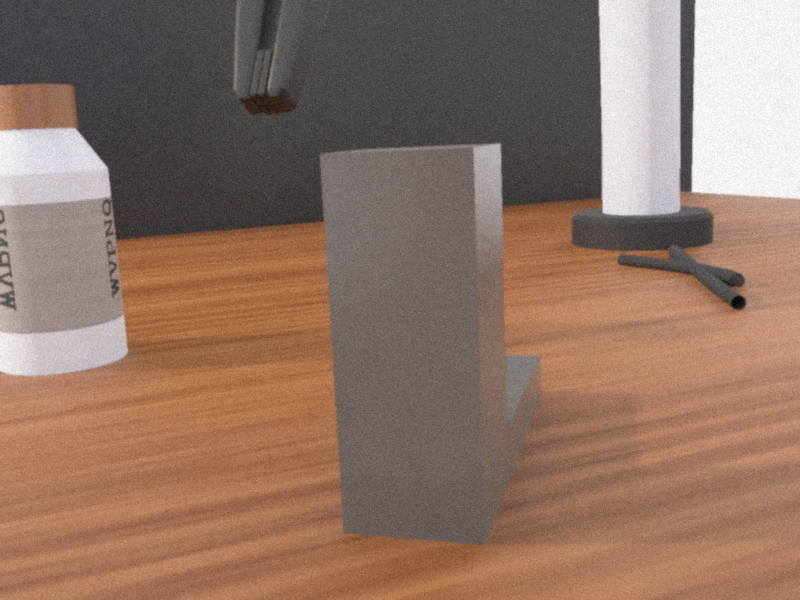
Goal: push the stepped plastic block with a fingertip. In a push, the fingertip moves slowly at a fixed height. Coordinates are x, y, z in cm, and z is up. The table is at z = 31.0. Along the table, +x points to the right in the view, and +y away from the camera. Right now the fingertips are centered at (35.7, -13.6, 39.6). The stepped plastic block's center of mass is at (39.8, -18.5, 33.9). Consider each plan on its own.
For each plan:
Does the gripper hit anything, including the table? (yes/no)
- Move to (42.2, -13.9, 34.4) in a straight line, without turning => no
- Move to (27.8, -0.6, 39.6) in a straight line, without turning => no
